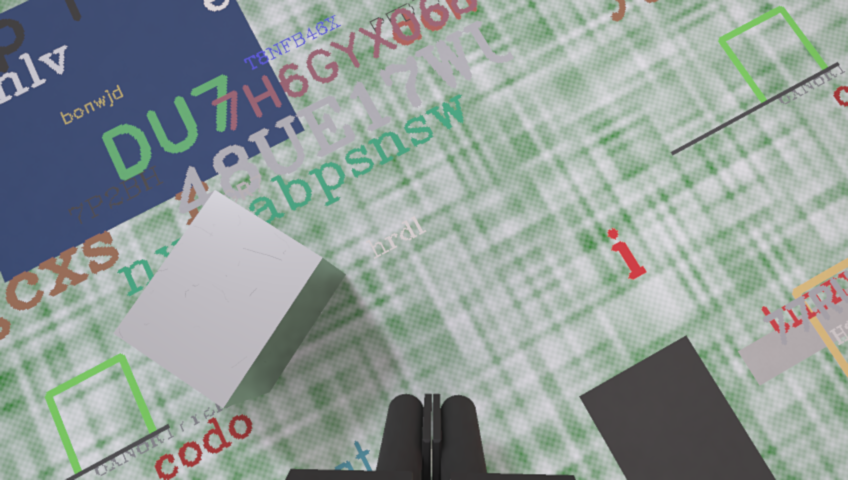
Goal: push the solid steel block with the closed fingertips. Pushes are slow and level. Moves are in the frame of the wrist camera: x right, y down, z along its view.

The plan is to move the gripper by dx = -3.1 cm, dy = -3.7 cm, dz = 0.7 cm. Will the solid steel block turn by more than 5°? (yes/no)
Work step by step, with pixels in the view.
The push goes from [431, 436] to [303, 273].
In the view, it goes mostly up.
The center of mass is at [244, 300].
The push's line passes right of the center of mass.
Pushing up, right of the center of mass, turns it counterclockwise.
Answer: yes

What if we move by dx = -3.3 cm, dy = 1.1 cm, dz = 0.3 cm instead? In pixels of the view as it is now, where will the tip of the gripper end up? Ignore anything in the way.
[292, 478]

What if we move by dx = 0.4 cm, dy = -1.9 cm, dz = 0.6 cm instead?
[450, 349]
